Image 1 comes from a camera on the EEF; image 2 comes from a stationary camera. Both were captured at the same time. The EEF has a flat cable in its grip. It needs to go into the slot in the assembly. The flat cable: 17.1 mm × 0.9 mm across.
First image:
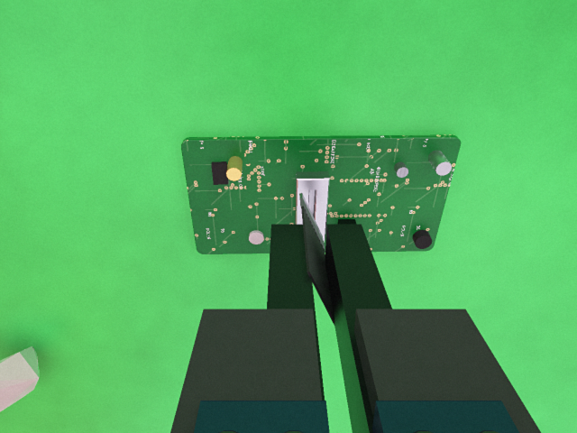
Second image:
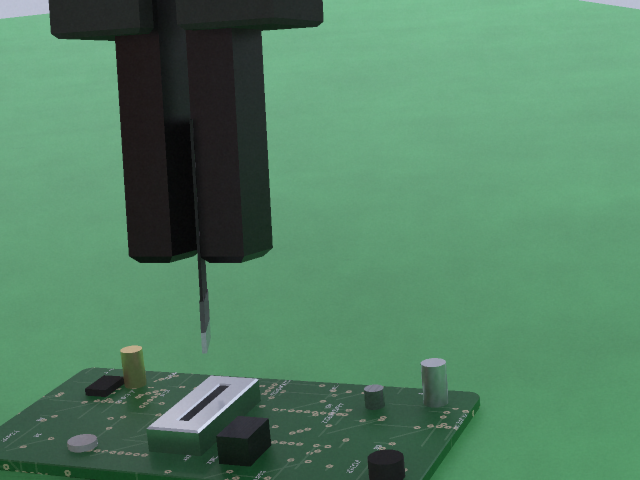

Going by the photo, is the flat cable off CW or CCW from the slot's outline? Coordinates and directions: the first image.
It's off 24° CCW.
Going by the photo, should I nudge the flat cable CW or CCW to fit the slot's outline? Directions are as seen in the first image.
Nudge it 24° CW.
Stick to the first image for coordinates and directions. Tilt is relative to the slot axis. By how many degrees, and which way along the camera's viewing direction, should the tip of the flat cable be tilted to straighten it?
9° toward the camera
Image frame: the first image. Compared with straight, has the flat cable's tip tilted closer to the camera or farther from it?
Farther from the camera.
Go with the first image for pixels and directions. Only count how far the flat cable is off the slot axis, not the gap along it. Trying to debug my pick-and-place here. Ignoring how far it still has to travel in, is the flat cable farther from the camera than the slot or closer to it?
Closer
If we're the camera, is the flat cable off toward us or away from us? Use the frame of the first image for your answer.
toward us
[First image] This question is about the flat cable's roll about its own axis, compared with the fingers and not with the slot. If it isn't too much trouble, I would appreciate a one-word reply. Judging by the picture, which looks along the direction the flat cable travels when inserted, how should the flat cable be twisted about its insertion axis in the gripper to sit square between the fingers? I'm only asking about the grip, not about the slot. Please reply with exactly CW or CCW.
CW
